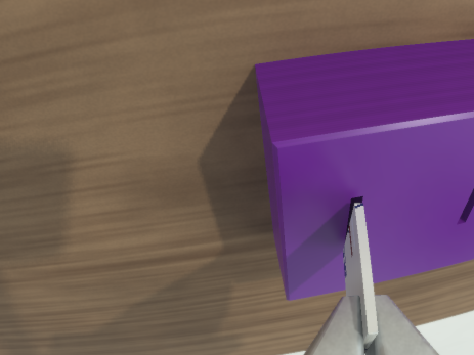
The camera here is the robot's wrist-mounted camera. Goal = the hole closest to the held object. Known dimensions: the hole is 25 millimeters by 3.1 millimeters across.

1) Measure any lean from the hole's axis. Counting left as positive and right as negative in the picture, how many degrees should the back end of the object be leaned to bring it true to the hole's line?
-10°

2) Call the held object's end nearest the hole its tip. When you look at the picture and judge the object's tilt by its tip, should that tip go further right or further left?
The tip should go further left.

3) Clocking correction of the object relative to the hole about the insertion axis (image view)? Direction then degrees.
CCW 3 deg

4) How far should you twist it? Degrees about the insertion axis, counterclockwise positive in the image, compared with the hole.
+3

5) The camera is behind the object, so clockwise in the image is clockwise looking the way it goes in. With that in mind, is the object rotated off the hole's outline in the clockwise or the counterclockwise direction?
It's rotated off in the clockwise direction.

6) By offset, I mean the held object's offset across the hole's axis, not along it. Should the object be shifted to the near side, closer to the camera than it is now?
No
